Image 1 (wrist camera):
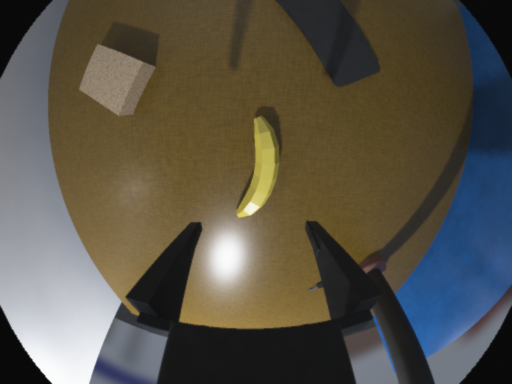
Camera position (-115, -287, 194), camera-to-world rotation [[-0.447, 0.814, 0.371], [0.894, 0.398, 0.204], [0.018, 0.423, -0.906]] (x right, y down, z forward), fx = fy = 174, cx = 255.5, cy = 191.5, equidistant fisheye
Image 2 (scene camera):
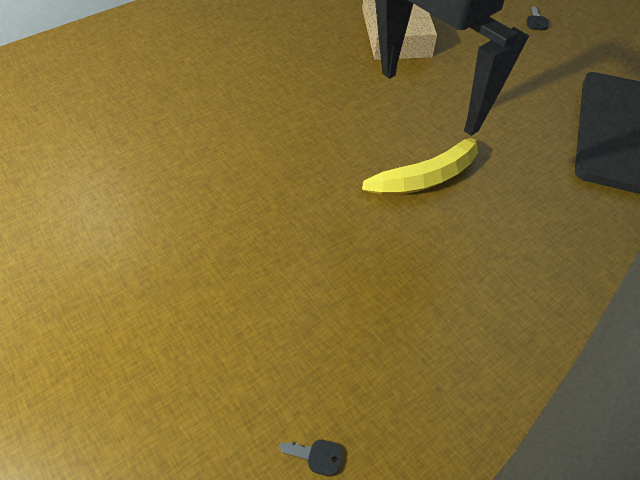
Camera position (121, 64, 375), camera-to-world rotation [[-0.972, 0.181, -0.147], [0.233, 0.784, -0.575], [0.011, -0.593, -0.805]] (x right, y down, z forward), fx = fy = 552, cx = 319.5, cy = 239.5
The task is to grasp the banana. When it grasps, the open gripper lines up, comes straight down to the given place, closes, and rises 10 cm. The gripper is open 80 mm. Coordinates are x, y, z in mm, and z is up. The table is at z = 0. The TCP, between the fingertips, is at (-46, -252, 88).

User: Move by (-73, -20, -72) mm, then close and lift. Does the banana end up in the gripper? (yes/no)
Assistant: no

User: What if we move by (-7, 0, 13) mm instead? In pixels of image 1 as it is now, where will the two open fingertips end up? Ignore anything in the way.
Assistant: (200, 228) and (315, 227)

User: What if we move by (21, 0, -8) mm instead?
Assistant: (197, 236) and (289, 236)

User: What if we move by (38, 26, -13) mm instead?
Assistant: (218, 255) and (300, 254)

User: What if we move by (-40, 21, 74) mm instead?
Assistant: (242, 293) and (417, 261)
